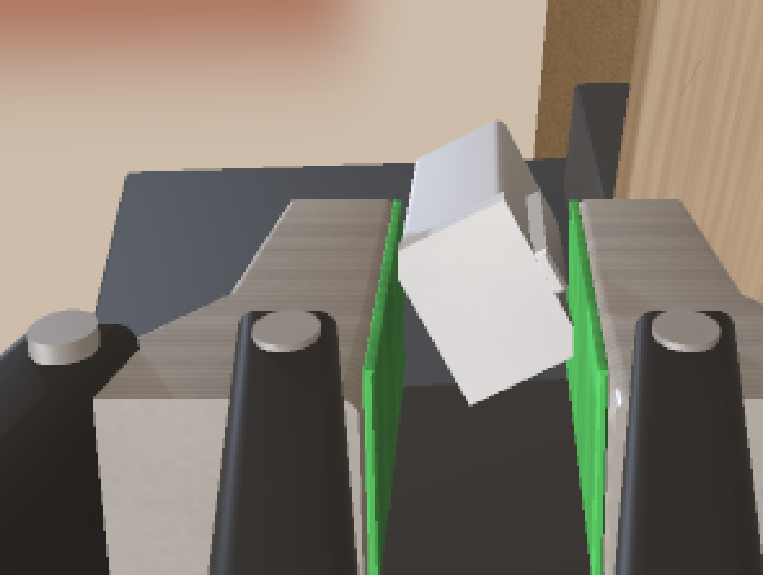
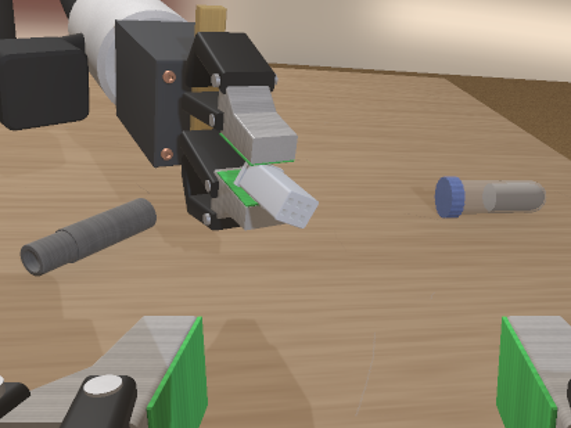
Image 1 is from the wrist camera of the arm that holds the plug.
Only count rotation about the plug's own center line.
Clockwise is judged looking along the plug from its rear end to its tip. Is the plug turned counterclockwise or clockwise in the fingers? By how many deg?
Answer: Counterclockwise, 27°
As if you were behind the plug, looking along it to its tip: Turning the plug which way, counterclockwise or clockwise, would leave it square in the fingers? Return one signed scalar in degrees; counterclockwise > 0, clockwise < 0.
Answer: -27
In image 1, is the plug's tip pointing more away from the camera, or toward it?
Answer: Away
